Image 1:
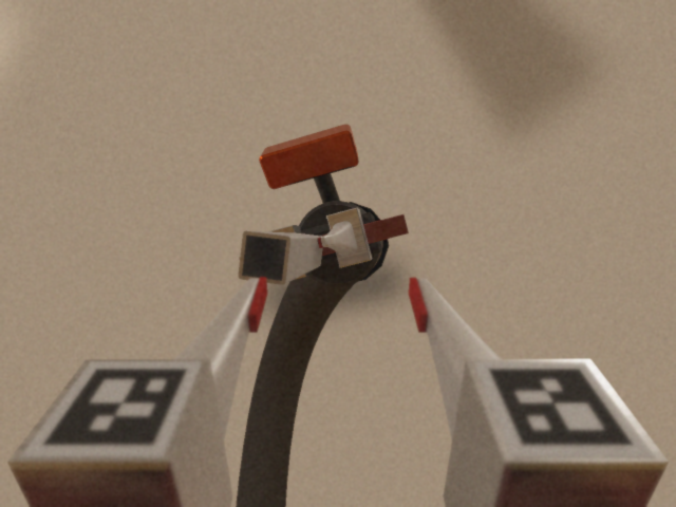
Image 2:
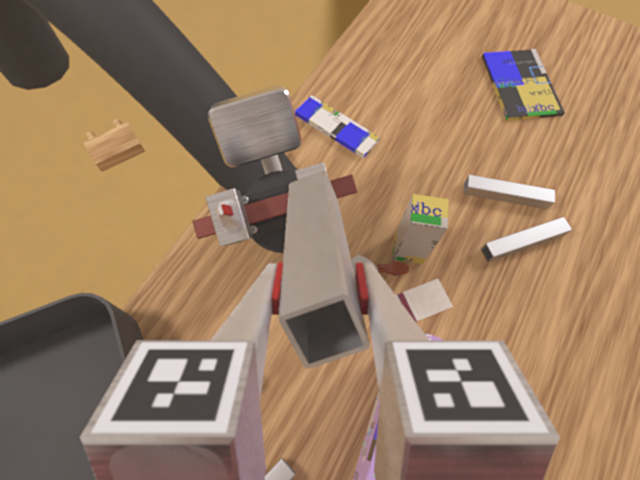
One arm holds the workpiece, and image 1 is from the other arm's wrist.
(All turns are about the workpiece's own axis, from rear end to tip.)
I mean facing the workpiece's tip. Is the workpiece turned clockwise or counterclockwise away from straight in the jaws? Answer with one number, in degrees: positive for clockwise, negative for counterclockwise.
22

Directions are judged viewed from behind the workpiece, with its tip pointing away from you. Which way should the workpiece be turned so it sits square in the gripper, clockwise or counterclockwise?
Clockwise
